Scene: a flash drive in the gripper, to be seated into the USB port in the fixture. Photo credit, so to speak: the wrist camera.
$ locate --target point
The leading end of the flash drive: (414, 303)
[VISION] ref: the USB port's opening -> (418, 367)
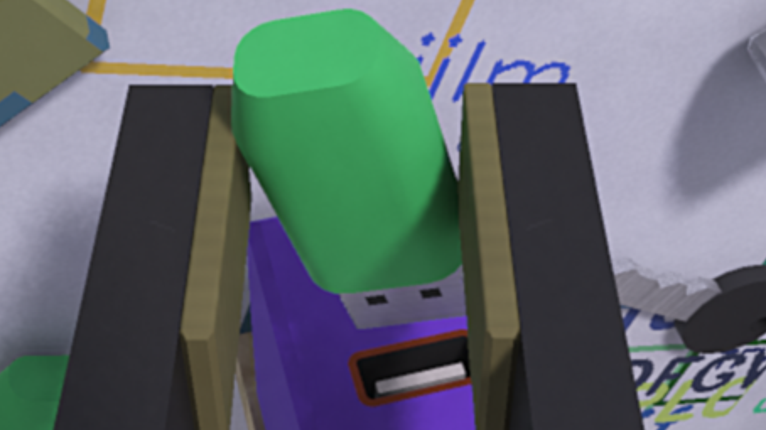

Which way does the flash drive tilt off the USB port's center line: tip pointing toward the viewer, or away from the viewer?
Away
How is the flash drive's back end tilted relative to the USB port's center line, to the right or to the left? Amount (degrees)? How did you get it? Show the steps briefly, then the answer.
Tip at (414, 303)
30 mm back along its center line: (340, 132)
If it were straight, that would be at (433, 92)
The difference has a component of 87.7 px to the left
At about 12.19 px/mm, that's 87.7 / 12.19 = 7.2 mm
Its back end leans asin(7.2 / 30) = 14° that way, so its tip points to the right
So: 14 degrees left
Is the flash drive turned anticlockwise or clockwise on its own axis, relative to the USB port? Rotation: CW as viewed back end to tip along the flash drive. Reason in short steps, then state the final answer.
Across its tip, its midline runs from (356, 310) to (474, 295)
Matched to the USB port, that would run from (358, 324) to (471, 282)
So it's rolled about 15° clockwise
So: Clockwise
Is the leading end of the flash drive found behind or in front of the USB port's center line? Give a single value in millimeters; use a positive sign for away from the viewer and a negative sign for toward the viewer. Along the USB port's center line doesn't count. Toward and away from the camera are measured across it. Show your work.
Tip at (414, 303), USB port at (418, 367)
Gap along the axis ≈ 12.0 mm
Pushed straight in, it lands at (409, 368)
Its miss has a component of 2.8 px toward the viewer
Scale that way ≈ 8.01 px/mm
Offset = 2.8 / 8.01 = 0.3 mm
So: -0.3
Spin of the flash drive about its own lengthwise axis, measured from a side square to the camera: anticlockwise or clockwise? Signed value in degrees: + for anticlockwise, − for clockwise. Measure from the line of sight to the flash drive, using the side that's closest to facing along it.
-19
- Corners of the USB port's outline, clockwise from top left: (354, 359), (467, 334), (482, 374), (367, 401)
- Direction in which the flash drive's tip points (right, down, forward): [0.23, 0.57, 0.79]
